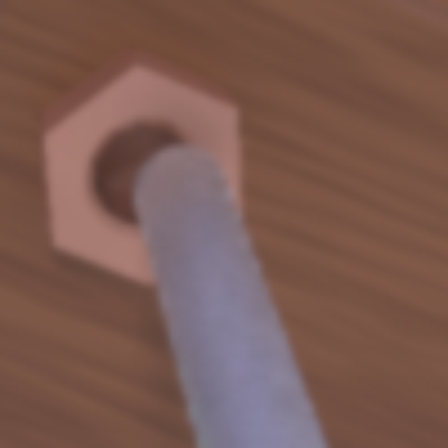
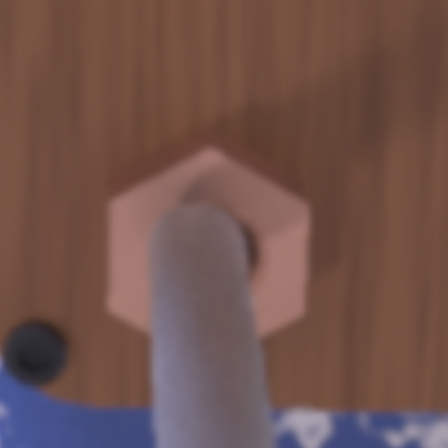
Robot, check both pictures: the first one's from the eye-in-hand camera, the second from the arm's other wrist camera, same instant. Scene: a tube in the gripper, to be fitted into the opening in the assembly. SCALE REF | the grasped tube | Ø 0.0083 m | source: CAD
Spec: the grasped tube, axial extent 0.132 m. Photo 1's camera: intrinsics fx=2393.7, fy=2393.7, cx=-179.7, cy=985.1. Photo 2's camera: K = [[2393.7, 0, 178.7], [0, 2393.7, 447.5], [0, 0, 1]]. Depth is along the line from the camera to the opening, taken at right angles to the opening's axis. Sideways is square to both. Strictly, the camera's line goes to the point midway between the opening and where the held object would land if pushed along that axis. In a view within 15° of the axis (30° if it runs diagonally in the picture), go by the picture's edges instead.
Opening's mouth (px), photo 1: [143, 178]
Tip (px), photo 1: [180, 192]
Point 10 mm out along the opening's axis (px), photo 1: [155, 211]
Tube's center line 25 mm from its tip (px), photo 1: [210, 285]
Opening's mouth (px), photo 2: [208, 258]
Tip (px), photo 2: [195, 248]
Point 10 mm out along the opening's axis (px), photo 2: [210, 295]
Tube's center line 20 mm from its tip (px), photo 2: [204, 330]
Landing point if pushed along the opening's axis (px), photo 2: [194, 231]
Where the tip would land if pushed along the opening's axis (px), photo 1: [174, 176]
